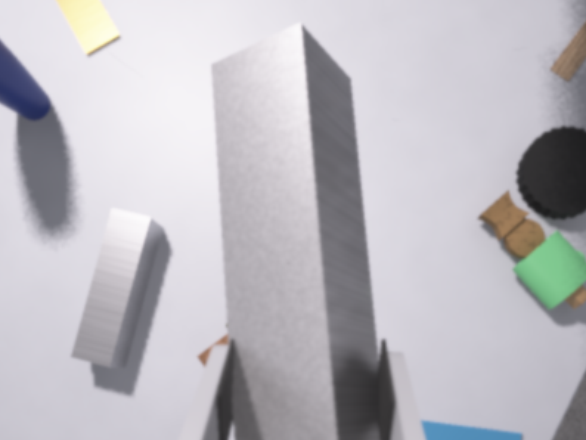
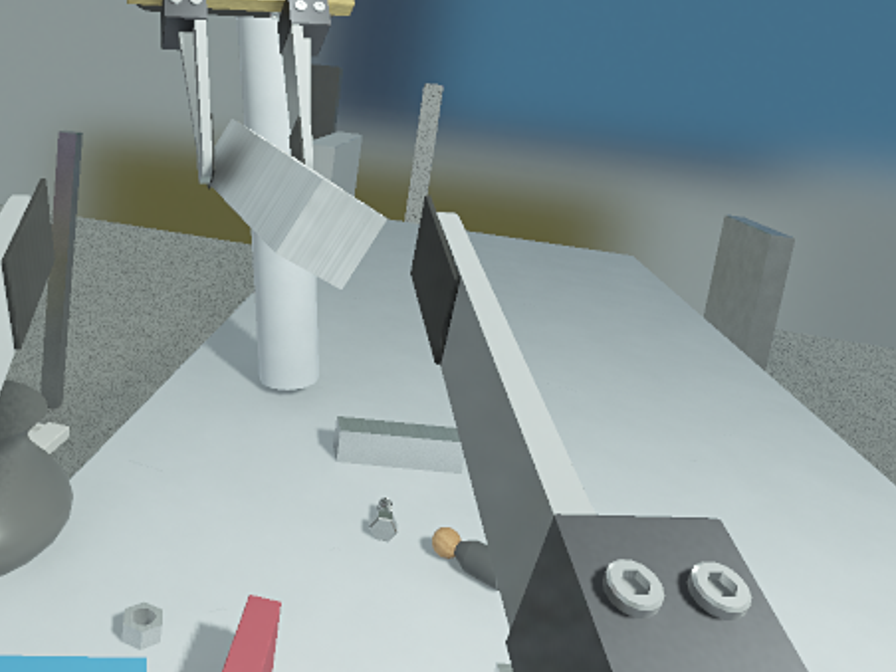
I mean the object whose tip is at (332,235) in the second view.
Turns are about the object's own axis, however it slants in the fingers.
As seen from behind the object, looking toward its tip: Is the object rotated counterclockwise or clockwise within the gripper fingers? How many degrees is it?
30.3° counterclockwise

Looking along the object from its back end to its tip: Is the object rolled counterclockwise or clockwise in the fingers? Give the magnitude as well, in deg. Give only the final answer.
30.3° counterclockwise
